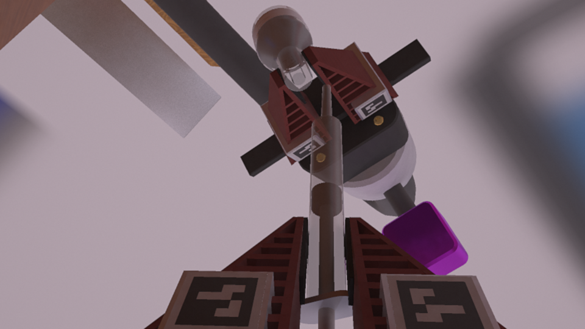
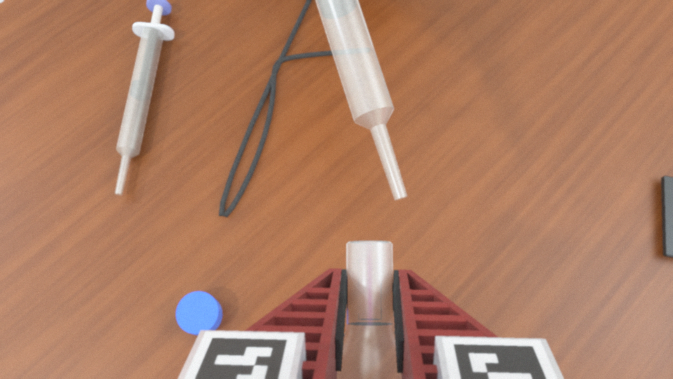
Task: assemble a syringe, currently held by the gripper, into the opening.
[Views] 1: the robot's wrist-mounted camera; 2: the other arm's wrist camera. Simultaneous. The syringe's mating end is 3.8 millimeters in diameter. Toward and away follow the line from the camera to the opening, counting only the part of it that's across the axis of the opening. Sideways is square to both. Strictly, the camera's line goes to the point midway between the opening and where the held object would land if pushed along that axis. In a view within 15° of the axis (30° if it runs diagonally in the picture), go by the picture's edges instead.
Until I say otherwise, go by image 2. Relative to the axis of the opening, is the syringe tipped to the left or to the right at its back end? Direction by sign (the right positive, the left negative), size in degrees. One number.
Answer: -17
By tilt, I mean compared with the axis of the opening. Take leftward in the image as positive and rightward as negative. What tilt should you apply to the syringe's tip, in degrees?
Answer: 17°
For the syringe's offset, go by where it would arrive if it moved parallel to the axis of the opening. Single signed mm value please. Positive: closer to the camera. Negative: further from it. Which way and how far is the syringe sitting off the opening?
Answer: 3.8
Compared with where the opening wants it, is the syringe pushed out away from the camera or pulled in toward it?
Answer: Pulled in
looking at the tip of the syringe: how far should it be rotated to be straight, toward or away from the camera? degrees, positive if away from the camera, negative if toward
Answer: -2°
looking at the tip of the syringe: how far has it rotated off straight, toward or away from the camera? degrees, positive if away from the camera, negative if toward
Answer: +2°
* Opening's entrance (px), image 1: (298, 78)
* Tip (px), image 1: (326, 87)
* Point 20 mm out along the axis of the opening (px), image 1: (309, 104)
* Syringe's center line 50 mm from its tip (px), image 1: (326, 194)
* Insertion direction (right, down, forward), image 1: [-0.18, -0.59, 0.78]
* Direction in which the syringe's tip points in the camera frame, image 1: [0.05, -0.74, 0.67]
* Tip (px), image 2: (401, 198)
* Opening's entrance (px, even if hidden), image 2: (369, 242)
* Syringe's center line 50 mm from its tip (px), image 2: (338, 5)
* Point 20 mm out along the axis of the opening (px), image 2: (368, 159)
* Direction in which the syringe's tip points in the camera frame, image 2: [0.29, 0.94, -0.15]
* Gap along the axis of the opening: 9.8 mm
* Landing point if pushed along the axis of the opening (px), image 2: (401, 240)
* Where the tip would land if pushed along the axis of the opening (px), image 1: (320, 75)
